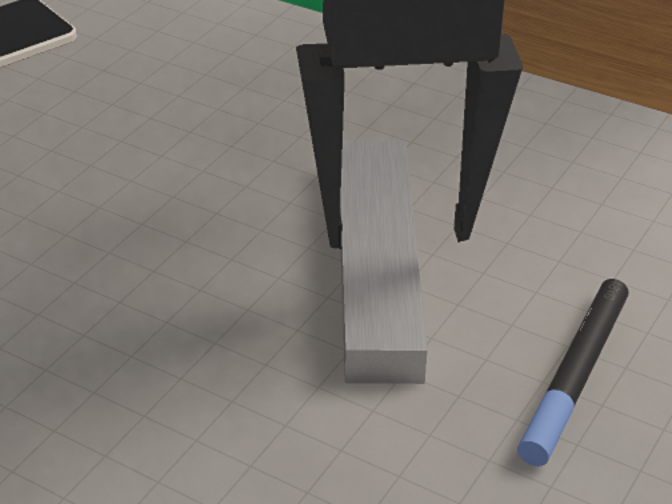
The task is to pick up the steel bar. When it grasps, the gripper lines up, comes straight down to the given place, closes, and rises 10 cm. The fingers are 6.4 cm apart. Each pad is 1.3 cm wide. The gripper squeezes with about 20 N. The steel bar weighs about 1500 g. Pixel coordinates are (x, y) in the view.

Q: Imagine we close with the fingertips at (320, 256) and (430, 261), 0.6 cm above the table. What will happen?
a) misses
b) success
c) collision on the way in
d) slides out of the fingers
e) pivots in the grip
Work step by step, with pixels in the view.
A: Way in: clear.
The fingers overlap it by 1.8 cm from their tips.
Width at the pads: 4.3 cm
Once gripped, the pads press on it head-on.
Weight: about 1500 g
Center of mass: (378, 251), 0.1 cm horizontally from the middle of where it's gripped
The pads can hold that.
Answer: b
